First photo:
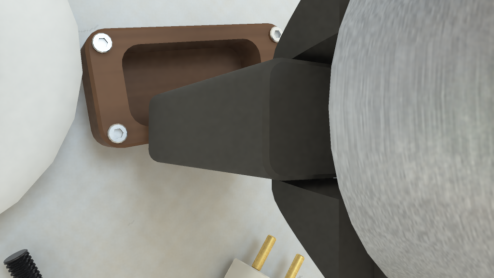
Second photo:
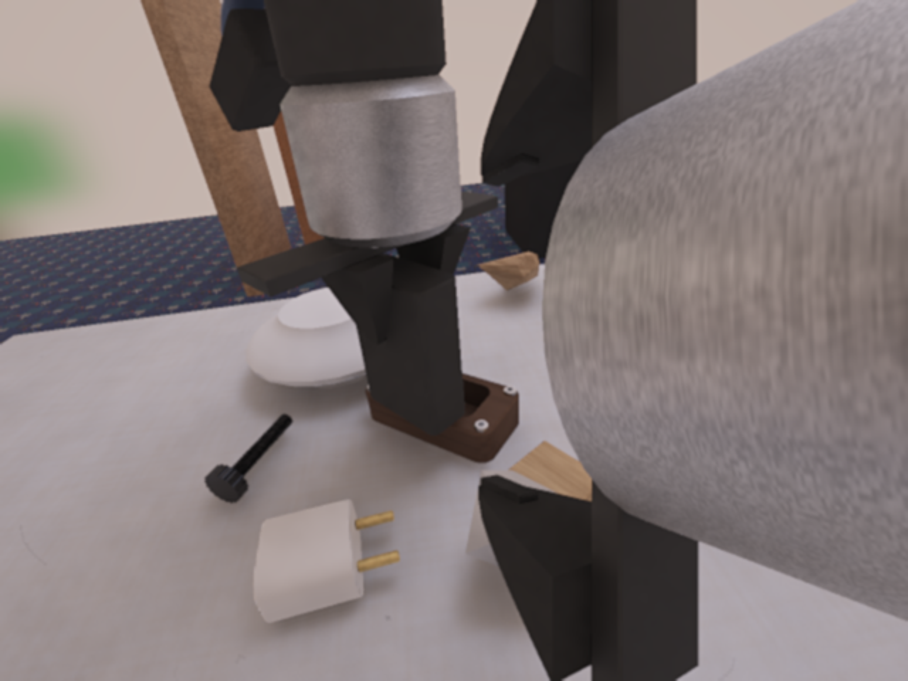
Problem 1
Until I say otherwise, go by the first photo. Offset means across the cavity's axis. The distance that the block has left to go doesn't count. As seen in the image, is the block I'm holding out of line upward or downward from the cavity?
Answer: downward

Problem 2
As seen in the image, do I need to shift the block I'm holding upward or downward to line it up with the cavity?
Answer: upward

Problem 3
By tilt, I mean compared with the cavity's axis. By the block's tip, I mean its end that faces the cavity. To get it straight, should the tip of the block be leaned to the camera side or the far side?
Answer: Lean it 2° to the far side.

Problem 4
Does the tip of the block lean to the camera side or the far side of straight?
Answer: It leans to the camera side, by 2°.

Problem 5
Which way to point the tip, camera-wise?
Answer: Away from the camera.

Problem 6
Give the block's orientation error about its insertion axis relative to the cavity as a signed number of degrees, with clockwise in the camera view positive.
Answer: 10°

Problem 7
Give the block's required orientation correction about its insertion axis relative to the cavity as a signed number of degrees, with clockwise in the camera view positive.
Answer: -10°
